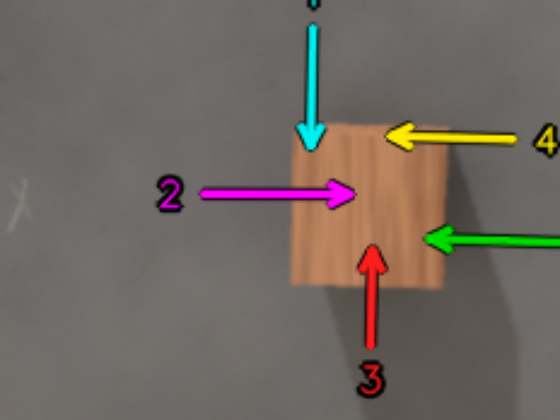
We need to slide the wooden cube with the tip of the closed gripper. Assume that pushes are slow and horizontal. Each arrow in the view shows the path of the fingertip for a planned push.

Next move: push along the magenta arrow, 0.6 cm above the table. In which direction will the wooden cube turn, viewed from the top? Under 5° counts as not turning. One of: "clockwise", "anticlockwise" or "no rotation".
no rotation
